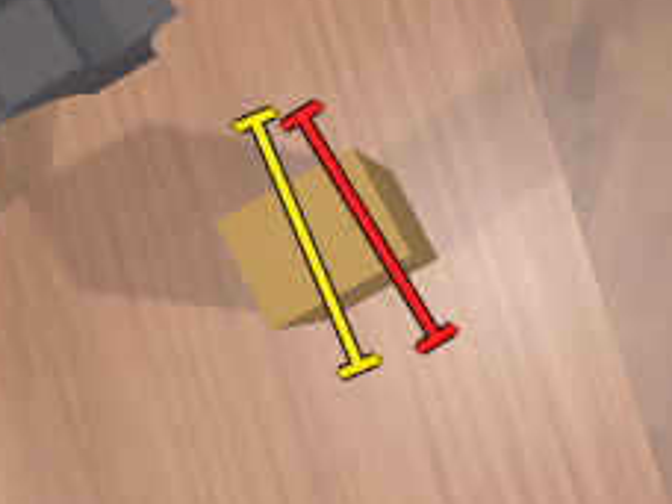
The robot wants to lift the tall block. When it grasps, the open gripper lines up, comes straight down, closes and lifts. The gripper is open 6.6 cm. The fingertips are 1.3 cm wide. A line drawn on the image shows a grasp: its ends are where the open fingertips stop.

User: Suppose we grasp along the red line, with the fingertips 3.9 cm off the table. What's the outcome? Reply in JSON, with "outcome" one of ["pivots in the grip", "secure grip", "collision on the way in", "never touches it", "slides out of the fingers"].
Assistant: {"outcome": "secure grip"}
